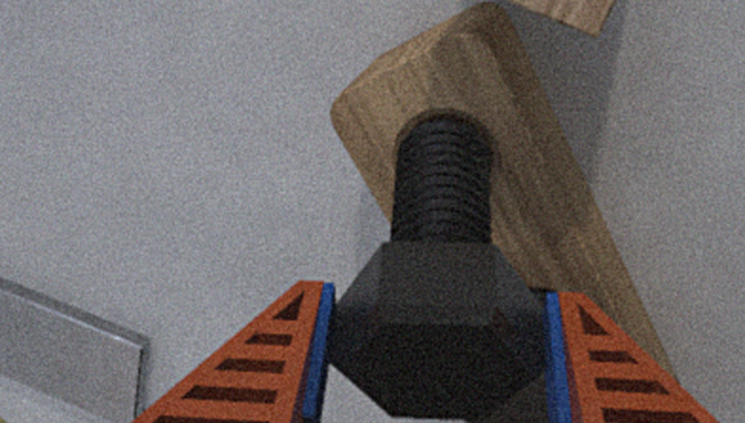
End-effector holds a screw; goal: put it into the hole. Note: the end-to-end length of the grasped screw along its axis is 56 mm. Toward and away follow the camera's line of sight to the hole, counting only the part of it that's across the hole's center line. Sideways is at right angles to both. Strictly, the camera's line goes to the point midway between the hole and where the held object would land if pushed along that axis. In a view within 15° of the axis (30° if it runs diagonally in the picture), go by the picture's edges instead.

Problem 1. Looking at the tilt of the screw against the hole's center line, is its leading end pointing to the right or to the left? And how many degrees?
Left, 16°

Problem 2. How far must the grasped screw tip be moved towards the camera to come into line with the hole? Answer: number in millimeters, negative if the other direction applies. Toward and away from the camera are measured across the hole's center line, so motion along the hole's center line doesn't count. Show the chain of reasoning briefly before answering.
Leading end at [443, 155], hole at [445, 161]
Gap along the axis ≈ 3.2 mm
Pushed straight in, it lands at [445, 150]
Its miss has a component of 10.4 px nearer to the camera
Scale that way ≈ 4.25 px/mm
Offset = 10.4 / 4.25 = 2.4 mm
=> -2.4

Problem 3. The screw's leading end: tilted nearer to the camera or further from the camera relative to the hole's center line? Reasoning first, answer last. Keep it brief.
Leading end at [443, 155]
50 mm back along its center line: [437, 345]
If it were straight, that would be at [380, 274]
The difference has a component of 47.8 px further from the camera
At about 4.96 px/mm, that's 47.8 / 4.96 = 9.6 mm
Its back end leans asin(9.6 / 50) = 11° that way, so its leading end points nearer to the camera
=> Nearer

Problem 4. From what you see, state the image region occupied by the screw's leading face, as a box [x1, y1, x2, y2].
[400, 121, 485, 187]

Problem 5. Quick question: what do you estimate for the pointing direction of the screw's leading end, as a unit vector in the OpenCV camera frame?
[0.07, -0.74, 0.67]

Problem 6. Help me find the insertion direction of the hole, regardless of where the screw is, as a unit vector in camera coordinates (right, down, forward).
[0.26, -0.50, 0.83]

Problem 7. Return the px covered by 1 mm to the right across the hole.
4.6

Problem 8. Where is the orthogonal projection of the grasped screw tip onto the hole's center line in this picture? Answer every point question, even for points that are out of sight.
[442, 167]
